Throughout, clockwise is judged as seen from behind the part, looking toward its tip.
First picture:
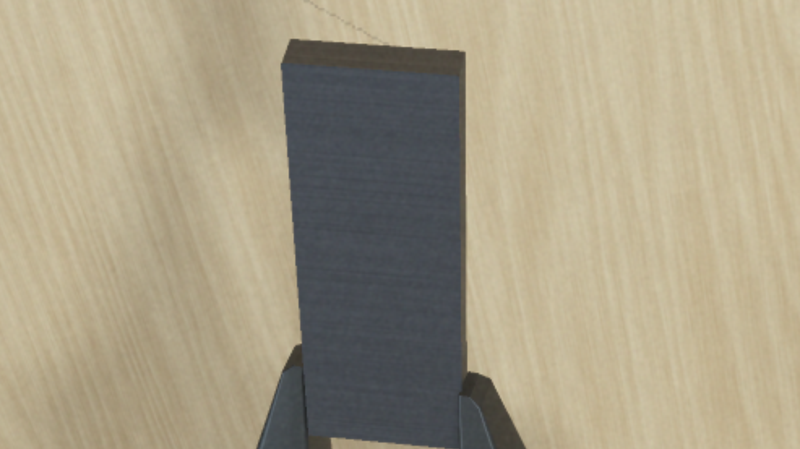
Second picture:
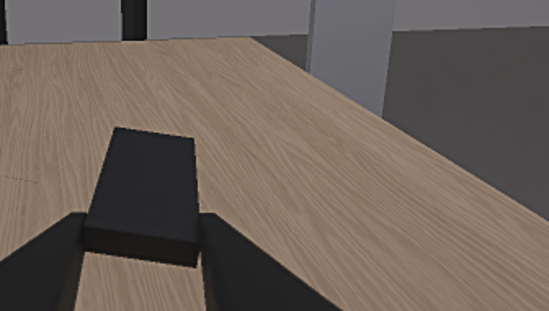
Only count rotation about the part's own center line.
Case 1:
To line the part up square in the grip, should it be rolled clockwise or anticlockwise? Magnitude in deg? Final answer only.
8 degrees anticlockwise
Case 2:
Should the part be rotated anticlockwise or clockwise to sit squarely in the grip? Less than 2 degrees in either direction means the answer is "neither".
Anticlockwise
